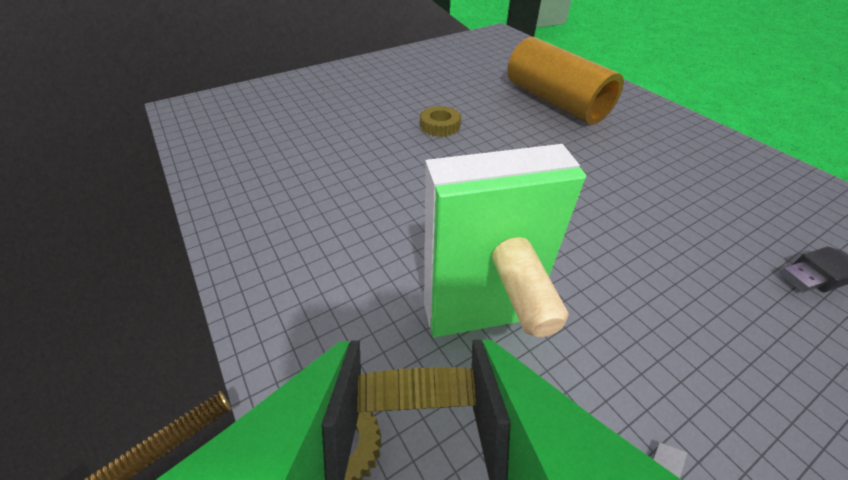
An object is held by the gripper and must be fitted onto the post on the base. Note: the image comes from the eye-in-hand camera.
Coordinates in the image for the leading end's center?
(415, 373)

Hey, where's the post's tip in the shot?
(548, 327)

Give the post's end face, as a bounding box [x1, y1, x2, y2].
[532, 318, 564, 337]

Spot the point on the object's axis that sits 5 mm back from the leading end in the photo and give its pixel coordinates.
(416, 394)

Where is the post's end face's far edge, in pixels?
(549, 335)

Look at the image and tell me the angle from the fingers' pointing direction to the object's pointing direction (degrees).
55 degrees

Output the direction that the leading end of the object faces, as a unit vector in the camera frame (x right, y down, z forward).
[-0.05, -0.92, 0.39]

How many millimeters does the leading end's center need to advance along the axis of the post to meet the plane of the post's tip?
6.6 mm

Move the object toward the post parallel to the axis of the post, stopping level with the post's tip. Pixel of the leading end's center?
(410, 350)

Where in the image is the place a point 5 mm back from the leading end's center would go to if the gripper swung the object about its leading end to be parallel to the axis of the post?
(419, 392)

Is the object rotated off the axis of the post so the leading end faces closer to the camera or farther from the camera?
Closer

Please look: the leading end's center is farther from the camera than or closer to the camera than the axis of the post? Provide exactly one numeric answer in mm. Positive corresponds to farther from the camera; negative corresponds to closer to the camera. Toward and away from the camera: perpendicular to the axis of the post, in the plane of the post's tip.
-12.9

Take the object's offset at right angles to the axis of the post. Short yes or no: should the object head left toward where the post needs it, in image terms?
No

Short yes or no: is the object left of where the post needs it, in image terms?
Yes

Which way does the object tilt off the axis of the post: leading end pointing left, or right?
Right

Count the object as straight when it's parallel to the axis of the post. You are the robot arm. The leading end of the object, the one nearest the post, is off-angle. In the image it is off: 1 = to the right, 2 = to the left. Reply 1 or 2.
1

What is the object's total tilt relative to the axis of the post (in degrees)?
22 degrees
